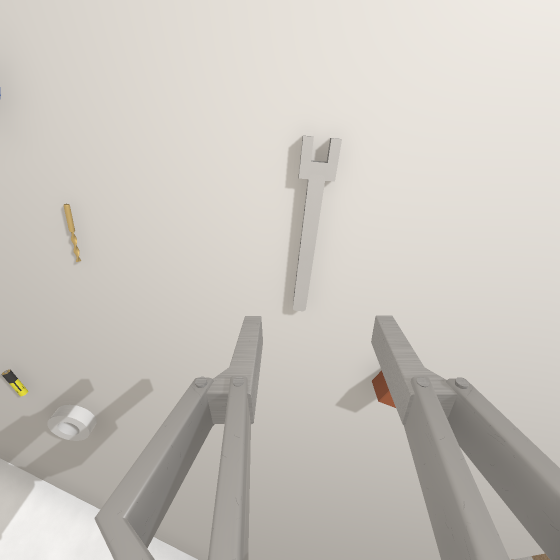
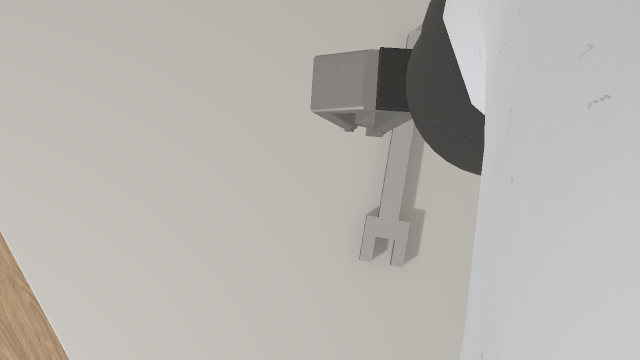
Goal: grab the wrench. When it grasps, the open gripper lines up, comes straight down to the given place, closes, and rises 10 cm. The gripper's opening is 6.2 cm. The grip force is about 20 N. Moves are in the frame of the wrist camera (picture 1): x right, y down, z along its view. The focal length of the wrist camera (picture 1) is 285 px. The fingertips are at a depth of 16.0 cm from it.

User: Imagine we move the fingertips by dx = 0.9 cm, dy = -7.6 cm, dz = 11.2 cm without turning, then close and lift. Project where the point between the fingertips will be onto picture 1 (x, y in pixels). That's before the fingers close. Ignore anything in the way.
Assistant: [311, 229]

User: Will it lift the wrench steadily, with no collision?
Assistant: No

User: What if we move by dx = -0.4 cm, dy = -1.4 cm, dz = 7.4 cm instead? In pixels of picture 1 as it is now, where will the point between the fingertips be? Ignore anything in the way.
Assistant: [301, 297]

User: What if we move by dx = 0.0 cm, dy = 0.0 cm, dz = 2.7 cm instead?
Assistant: [311, 322]

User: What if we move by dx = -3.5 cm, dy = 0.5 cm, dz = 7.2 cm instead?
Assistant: [262, 321]

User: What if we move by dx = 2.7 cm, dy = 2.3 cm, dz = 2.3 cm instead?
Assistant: [354, 360]
